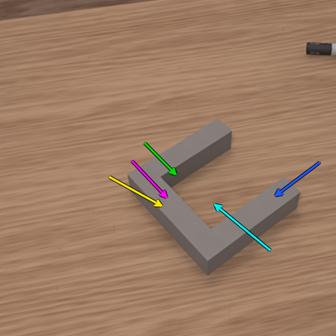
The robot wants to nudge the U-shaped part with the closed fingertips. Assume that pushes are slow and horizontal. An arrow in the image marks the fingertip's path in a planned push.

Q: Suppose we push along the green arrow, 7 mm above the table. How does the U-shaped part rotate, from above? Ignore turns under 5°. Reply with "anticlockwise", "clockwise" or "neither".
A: neither
